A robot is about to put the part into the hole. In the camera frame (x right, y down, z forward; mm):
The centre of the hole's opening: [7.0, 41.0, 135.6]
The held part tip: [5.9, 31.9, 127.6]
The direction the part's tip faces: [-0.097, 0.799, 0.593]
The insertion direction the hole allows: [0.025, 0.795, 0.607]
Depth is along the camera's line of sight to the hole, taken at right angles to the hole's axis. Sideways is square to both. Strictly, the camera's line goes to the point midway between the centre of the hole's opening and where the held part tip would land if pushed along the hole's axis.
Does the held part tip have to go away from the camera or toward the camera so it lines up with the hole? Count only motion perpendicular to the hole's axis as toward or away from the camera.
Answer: Away
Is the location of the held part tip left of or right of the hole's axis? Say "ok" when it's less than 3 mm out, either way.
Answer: ok
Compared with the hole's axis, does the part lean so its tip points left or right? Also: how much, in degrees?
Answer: Left, 7°
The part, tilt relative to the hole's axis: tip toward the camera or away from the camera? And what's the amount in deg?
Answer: Toward, 1°
